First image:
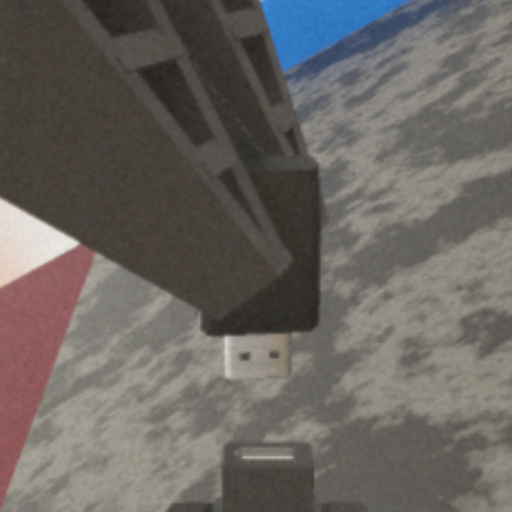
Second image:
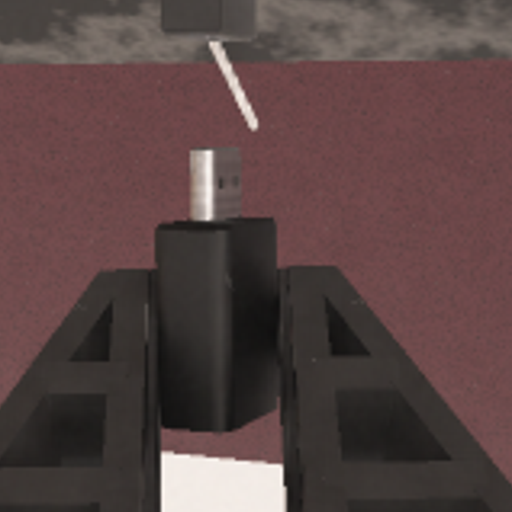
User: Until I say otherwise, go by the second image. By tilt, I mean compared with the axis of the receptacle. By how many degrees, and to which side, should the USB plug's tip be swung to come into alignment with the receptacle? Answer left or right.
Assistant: 2 degrees, right
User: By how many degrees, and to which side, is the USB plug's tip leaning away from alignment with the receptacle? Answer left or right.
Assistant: 2 degrees, left
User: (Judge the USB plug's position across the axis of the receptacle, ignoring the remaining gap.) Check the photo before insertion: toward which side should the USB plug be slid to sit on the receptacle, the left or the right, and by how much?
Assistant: The left, 0.8 mm
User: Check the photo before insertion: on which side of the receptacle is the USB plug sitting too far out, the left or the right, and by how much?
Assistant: The right, 0.8 mm
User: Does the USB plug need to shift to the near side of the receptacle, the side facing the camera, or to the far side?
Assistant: far
